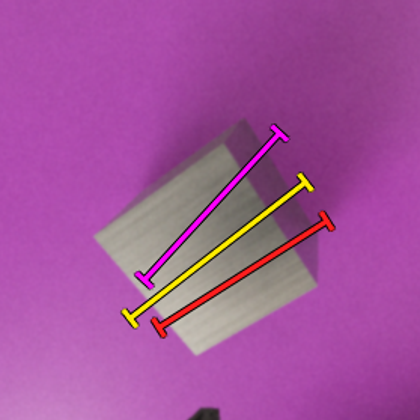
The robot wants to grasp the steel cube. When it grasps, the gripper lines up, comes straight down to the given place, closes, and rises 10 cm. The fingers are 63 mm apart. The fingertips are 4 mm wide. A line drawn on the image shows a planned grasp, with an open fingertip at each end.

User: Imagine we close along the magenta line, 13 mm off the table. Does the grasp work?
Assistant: Yes.
